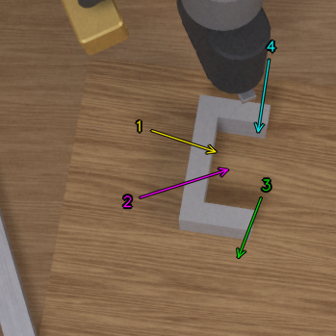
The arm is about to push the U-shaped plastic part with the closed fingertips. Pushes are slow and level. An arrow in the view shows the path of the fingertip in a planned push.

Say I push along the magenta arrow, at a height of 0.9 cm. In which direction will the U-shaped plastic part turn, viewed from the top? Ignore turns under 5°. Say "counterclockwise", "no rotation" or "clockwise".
counterclockwise
